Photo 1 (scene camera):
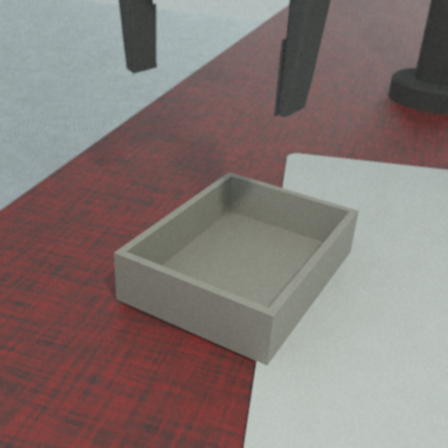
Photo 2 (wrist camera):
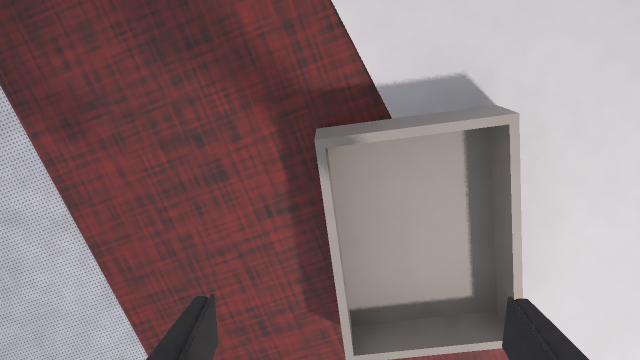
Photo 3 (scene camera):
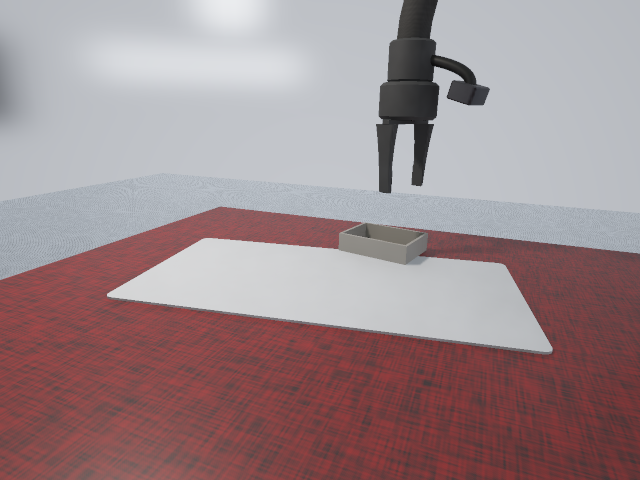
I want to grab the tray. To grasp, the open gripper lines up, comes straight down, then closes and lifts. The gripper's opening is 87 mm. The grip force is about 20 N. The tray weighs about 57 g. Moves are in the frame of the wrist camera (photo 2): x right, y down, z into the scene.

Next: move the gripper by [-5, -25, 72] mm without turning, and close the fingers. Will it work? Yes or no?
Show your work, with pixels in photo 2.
Open fingertips: [239, 218] and [429, 219]
Their height above the table: 16 mm
Way in: clear.
The fingers overlap it by 11 mm from their tips.
Width at the pads: 5 mm
Once gripped, the pads press on it head-on.
Weight: about 57 g
Center of mass: [418, 233], 42 mm horizontally from the middle of where it's gripped
The pads can hold that.
Answer: Yes

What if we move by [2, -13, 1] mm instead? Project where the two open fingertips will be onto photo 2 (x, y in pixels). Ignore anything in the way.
[224, 276] and [510, 278]

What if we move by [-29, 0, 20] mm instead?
[146, 301] and [397, 303]

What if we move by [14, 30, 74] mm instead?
[281, 336] and [470, 338]

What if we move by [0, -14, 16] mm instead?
[227, 264] and [485, 265]
